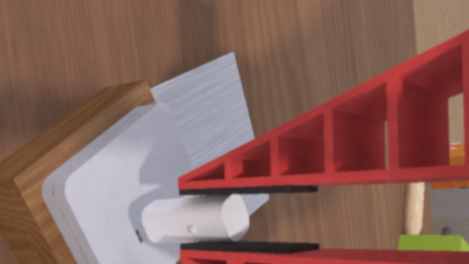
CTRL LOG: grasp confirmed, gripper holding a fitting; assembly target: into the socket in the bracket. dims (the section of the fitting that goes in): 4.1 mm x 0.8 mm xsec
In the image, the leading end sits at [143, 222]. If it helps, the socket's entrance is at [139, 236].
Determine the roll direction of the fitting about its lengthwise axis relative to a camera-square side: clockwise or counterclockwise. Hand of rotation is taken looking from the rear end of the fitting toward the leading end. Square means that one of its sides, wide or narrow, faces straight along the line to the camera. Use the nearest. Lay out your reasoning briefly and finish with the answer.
Across its leading end, its midline runs from [140, 215] to [146, 228]
Square to the camera, that would run from [143, 214] to [144, 229]
So it's rolled about 27° counterclockwise
=> counterclockwise
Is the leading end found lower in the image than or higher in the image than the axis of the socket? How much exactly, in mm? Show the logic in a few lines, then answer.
Leading end at [143, 222], socket at [139, 236]
Gap along the axis ≈ 6.1 mm
Pushed straight in, it lands at [127, 222]
Its miss has a component of 14.4 px up in the image
Scale that way ≈ 3.47 px/mm
Offset = 14.4 / 3.47 = 4.1 mm
=> 4.1 mm higher
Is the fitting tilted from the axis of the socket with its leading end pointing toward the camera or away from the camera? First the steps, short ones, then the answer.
Leading end at [143, 222]
30 mm back along its center line: [231, 217]
If it were straight, that would be at [233, 222]
The difference has a component of 2.1 px toward the camera
At about 2.27 px/mm, that's 2.1 / 2.27 = 0.9 mm
Its rear end leans asin(0.9 / 30) = 2° that way, so its leading end points away from the camera
=> away
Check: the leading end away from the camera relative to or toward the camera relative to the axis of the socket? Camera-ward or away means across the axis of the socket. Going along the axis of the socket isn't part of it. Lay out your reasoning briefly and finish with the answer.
Leading end at [143, 222], socket at [139, 236]
Gap along the axis ≈ 6.1 mm
Pushed straight in, it lands at [127, 222]
Its miss has a component of 11.9 px toward the camera
Scale that way ≈ 2.37 px/mm
Offset = 11.9 / 2.37 = 5.0 mm
=> toward
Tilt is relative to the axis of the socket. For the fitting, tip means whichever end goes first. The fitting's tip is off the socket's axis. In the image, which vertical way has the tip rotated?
Down
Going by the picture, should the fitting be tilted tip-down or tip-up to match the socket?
tip-up
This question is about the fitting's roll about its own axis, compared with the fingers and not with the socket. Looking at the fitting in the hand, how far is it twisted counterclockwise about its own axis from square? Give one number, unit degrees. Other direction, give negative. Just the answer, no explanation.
27
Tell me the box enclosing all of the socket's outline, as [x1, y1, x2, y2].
[135, 229, 143, 244]
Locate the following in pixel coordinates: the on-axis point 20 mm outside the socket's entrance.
[194, 238]
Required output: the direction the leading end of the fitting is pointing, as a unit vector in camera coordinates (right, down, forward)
[-0.75, 0.06, 0.66]
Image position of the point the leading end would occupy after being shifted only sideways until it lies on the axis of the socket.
[155, 237]
